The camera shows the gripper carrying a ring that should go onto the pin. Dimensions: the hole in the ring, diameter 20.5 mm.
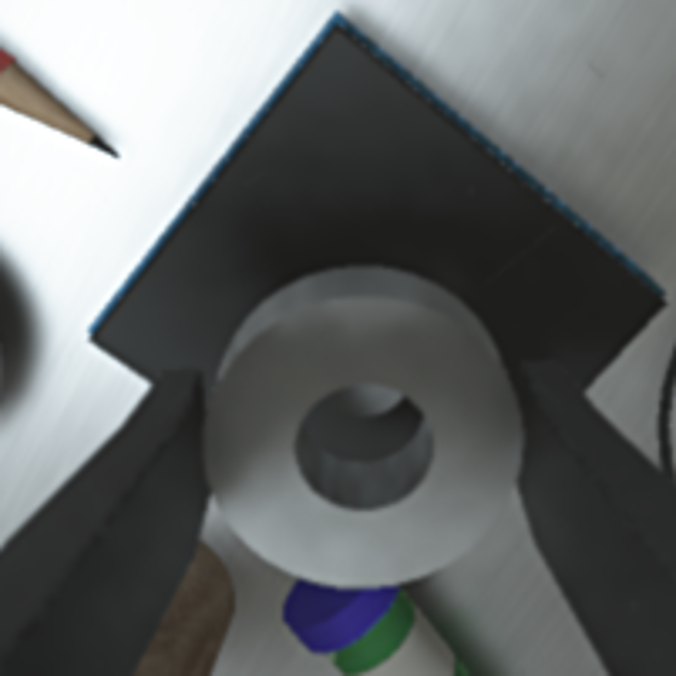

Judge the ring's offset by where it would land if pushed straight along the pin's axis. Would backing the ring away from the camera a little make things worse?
Yes
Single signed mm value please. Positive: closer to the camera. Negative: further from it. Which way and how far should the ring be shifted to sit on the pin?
1.3
